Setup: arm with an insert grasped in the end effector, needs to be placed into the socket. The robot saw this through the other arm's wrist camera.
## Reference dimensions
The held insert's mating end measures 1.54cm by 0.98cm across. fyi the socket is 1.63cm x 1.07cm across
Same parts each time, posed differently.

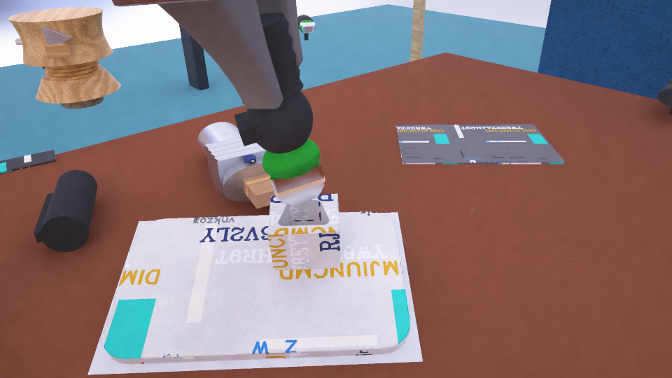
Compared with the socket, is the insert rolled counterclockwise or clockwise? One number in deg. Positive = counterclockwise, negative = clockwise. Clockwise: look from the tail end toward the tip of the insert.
15.9

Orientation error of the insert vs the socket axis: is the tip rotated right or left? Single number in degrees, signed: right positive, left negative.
8.2

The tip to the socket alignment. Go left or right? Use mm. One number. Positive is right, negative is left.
0.1

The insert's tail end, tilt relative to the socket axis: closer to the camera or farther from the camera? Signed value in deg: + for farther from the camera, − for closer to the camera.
7.5

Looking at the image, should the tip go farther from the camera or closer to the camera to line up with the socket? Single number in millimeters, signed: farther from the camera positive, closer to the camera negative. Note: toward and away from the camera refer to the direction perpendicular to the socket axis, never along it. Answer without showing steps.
-0.2

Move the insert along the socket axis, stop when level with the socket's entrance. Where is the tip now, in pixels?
(303, 212)

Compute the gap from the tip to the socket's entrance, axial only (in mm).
7.3

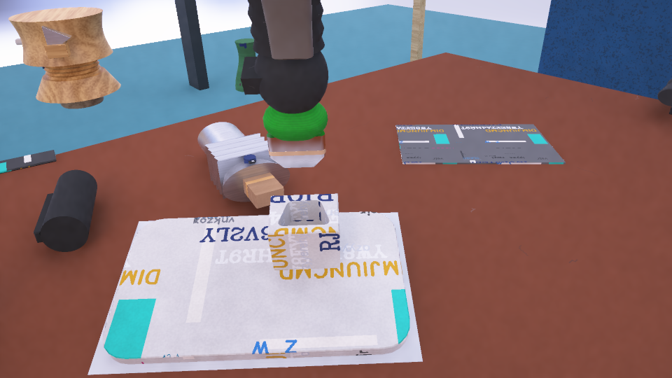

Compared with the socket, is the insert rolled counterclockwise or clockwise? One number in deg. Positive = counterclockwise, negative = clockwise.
0.0

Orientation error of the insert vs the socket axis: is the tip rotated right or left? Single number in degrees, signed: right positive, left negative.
0.0

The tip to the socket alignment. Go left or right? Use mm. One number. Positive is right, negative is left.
0.0

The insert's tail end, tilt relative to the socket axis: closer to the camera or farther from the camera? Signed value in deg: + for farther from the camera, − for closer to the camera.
0.0

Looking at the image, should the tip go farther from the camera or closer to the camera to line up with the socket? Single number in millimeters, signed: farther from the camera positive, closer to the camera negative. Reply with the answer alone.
0.0

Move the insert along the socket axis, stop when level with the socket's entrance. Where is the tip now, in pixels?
(304, 212)

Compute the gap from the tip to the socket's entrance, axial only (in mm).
22.5

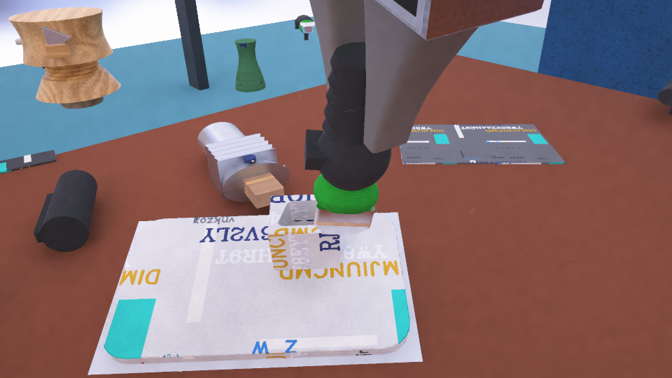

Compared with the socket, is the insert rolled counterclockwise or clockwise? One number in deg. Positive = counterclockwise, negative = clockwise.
1.1

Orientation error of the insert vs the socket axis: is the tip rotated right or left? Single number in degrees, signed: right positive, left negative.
-7.4

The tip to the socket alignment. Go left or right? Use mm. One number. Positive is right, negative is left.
-10.3

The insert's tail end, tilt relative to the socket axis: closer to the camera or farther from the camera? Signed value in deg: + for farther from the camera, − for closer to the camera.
-1.8

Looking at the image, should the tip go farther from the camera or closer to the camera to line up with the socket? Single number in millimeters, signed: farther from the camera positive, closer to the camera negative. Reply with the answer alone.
15.4

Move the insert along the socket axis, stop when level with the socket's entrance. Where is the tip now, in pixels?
(339, 249)

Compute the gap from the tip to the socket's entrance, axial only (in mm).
10.5

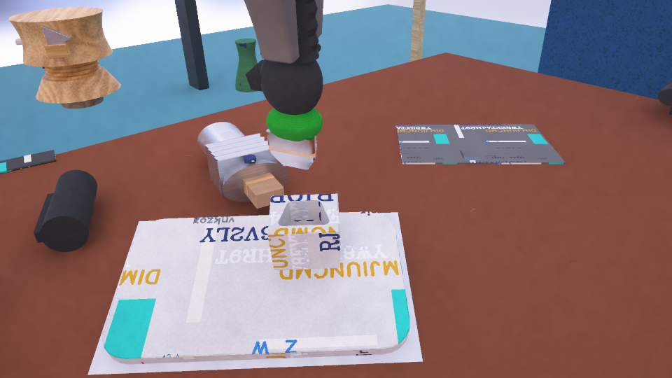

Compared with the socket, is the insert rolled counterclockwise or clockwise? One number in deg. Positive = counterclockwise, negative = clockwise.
-21.9

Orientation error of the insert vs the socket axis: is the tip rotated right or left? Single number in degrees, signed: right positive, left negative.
-0.7

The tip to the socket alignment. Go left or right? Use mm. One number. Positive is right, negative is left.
0.4

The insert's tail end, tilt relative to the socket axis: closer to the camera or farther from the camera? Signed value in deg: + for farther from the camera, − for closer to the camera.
6.2

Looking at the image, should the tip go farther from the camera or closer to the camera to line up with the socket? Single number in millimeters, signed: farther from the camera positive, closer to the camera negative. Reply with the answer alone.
-10.7

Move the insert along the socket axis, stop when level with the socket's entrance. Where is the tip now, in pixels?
(300, 189)

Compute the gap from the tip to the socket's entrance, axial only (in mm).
12.4

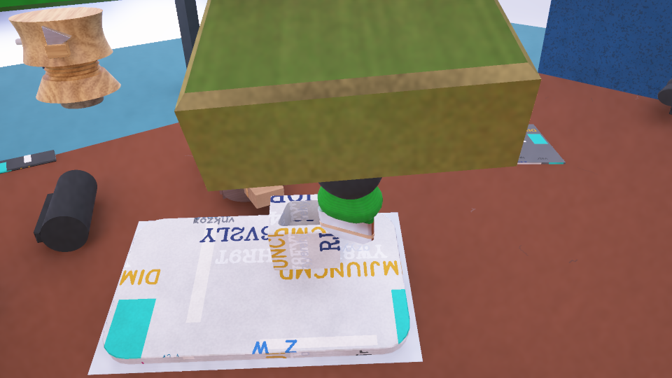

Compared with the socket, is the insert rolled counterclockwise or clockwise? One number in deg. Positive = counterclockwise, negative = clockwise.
-23.9

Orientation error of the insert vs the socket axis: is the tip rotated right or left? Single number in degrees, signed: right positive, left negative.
4.0

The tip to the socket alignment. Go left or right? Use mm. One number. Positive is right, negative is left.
-14.5

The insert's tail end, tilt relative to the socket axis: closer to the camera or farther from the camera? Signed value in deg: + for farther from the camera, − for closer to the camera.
-2.4

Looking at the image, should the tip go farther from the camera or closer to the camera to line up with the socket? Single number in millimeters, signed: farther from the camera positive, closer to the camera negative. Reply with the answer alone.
17.0

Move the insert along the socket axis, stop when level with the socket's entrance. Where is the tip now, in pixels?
(352, 253)

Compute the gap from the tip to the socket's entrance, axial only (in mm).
9.6

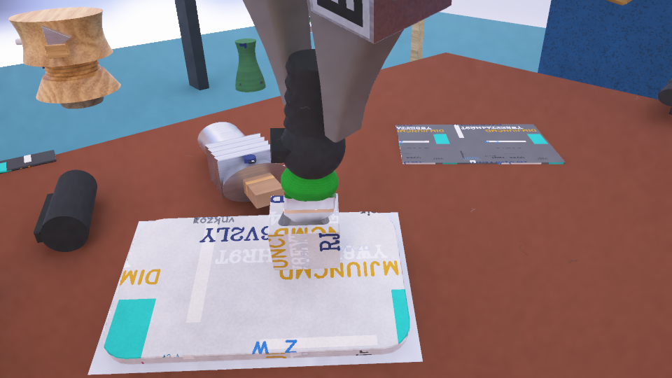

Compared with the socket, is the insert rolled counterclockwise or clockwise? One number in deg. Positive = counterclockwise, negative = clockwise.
5.6

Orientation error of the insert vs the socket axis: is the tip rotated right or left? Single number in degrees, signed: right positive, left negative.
-6.8

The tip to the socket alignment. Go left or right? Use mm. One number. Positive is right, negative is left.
-0.8

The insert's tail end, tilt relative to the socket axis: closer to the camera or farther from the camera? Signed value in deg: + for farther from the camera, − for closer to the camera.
0.1

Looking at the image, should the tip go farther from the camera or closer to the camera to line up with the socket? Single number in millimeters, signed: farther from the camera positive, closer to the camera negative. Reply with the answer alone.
1.7

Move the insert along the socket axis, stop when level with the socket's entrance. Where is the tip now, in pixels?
(306, 216)

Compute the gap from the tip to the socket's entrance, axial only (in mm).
0.7

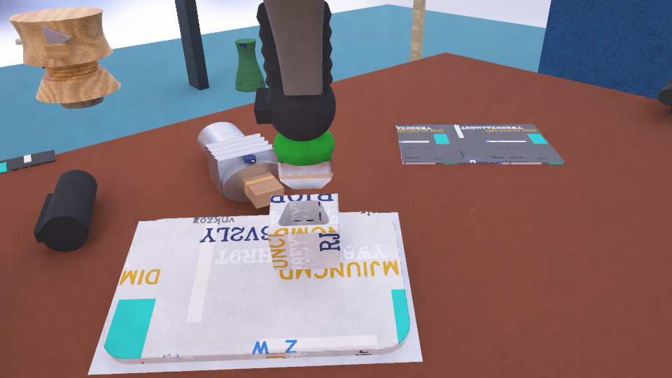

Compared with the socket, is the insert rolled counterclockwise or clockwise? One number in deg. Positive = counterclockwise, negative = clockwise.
0.0

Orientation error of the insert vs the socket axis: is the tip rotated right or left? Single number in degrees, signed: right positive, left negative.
0.0

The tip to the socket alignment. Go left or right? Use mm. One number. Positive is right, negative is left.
-1.8

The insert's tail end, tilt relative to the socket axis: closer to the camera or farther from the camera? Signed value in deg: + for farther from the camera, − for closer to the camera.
-0.7

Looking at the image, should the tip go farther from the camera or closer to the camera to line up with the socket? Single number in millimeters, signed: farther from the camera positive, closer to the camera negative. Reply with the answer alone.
-0.5

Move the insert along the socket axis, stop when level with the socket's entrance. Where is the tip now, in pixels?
(309, 210)

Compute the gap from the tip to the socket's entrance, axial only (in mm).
13.1

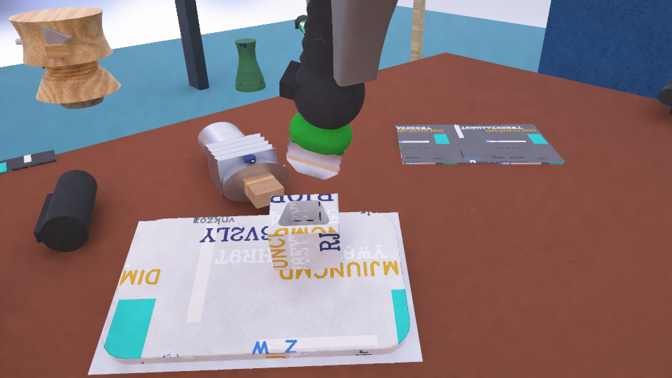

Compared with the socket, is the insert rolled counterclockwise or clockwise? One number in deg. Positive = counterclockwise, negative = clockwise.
-15.0

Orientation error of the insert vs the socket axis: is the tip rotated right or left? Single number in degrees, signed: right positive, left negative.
-10.1

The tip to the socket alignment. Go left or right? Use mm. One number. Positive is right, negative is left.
-3.9

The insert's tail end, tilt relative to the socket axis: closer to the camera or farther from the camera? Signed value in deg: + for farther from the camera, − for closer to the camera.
-4.3

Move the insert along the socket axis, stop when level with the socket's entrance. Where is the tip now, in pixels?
(316, 212)

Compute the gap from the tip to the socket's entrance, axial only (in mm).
19.1
